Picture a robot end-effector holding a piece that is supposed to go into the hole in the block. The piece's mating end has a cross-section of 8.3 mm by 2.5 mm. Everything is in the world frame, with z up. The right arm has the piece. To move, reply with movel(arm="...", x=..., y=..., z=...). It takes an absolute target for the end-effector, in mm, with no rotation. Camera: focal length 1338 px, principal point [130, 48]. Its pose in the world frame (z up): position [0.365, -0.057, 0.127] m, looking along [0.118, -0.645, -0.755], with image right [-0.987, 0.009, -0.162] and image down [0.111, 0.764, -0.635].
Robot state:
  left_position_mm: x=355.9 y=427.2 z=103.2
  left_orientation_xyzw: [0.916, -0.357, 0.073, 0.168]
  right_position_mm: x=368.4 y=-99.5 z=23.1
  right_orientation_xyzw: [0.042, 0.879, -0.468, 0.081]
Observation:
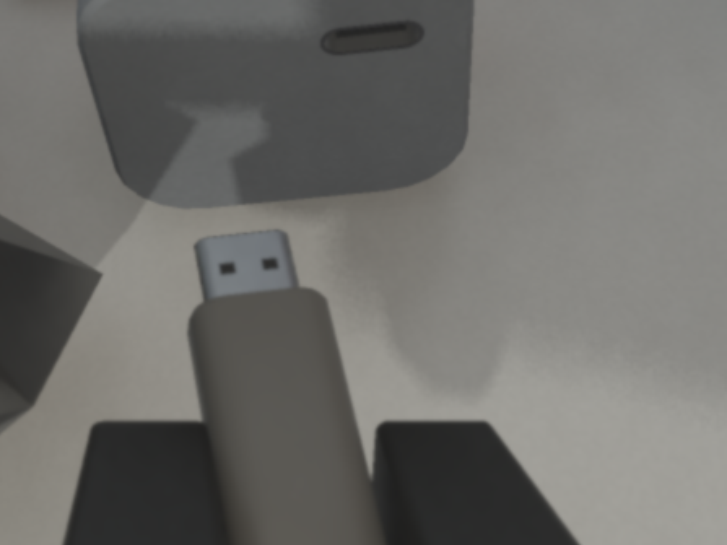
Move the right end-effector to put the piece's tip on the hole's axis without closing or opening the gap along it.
movel(arm="right", x=354.6, y=-99.5, z=23.7)
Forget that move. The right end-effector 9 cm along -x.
movel(arm="right", x=278.4, y=-99.5, z=23.1)
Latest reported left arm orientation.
[0.916, -0.357, 0.073, 0.168]
